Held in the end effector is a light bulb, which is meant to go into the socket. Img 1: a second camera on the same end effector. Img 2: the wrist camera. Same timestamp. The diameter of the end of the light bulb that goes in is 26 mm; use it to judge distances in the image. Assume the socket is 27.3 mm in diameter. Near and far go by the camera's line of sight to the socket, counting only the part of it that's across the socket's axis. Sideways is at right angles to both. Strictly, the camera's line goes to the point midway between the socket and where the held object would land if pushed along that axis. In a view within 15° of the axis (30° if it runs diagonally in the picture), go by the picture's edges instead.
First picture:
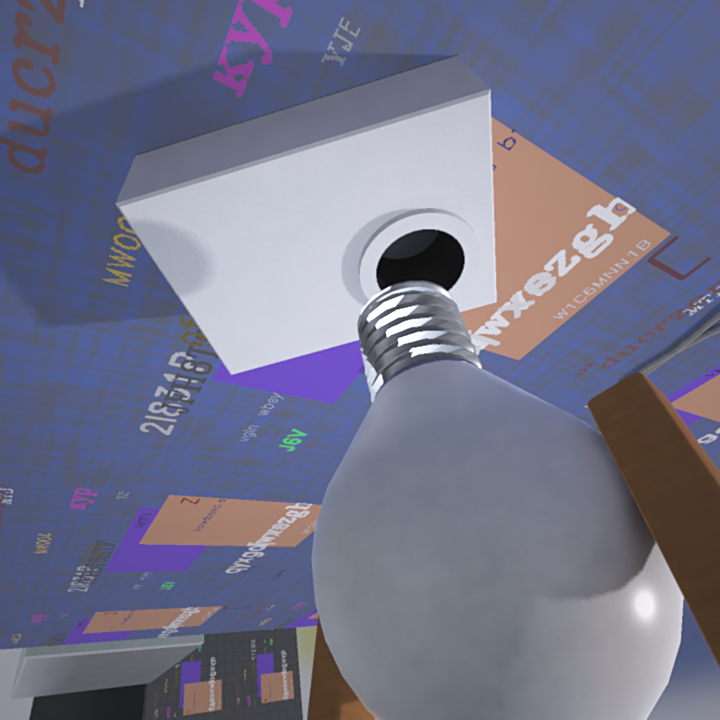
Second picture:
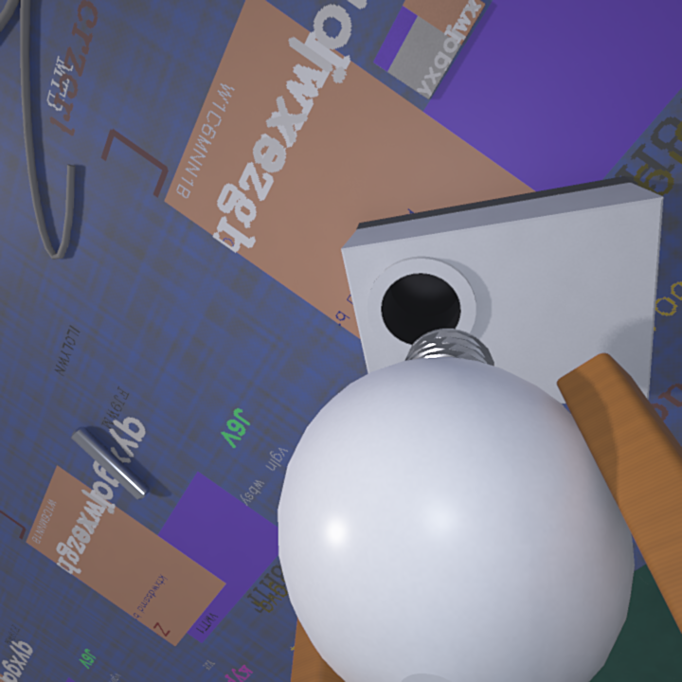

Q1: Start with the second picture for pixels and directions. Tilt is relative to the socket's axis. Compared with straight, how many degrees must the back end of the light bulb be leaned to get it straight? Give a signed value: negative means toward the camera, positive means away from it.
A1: +3°
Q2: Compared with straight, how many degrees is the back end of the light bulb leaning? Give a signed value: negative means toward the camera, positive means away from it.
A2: -3°
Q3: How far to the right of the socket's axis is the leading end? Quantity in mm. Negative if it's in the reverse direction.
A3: 10.6
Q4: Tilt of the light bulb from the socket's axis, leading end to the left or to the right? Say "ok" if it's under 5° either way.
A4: ok
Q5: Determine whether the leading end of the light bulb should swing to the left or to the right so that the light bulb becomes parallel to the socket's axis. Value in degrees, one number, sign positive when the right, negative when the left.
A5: 0
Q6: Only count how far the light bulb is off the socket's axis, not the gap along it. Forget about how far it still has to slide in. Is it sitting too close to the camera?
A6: No
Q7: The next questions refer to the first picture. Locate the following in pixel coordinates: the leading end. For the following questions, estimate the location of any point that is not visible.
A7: [406, 318]
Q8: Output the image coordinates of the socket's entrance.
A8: [420, 269]
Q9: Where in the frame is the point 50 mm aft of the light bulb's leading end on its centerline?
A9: [464, 505]
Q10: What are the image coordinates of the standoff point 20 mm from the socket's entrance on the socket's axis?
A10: [437, 312]
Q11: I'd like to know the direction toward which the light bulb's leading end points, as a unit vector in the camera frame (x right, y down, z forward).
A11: [-0.15, -0.74, 0.65]
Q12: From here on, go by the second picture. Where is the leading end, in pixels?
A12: [448, 366]
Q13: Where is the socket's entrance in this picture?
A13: [420, 311]
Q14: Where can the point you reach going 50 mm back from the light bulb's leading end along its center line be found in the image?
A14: [442, 483]
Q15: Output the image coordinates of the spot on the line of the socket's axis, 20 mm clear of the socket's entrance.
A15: [415, 336]
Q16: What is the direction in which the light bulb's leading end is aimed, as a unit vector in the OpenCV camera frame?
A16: [0.23, -0.40, 0.89]
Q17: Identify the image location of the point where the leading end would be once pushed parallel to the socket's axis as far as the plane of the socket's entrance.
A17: [449, 328]
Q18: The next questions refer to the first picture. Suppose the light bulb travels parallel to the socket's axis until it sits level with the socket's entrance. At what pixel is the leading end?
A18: [386, 257]
